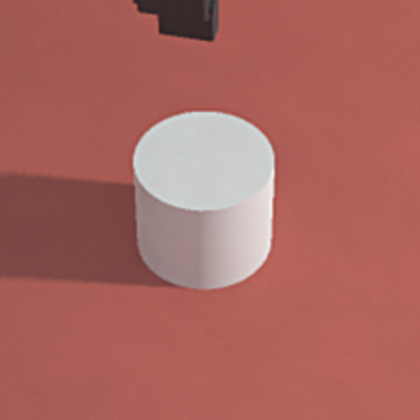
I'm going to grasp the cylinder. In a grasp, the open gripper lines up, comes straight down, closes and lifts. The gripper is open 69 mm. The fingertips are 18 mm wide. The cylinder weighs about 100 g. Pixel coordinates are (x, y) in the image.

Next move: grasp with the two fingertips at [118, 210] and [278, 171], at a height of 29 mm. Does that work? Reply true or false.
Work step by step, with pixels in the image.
Way in: clear.
The fingers overlap it by 18 mm from their tips.
Width at the pads: 55 mm
Once gripped, the pads press on it head-on.
Weight: about 100 g
Center of mass: [204, 200], 1 mm horizontally from the middle of where it's gripped
The pads can hold that.
Answer: true
